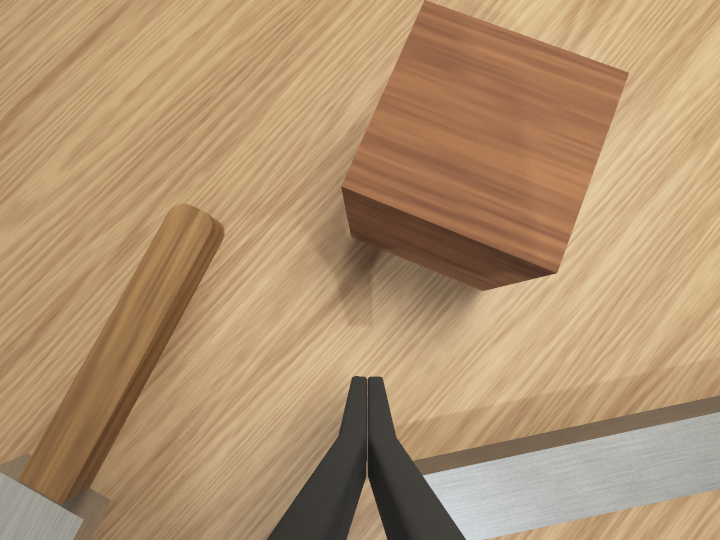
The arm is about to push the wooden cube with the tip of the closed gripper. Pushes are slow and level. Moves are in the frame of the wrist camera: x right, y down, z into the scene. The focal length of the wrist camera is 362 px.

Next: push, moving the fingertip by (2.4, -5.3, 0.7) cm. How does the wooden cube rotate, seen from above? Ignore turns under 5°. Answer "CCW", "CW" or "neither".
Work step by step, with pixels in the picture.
The push goes from (367, 395) to (439, 222).
In the picture, it goes mostly up.
The center of mass is at (459, 173).
The push's line passes through the center of mass.
Pushing up, through the center of mass, slides it with almost no turn.
Answer: neither

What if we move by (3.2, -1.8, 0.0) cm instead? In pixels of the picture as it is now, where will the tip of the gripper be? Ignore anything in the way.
(471, 336)
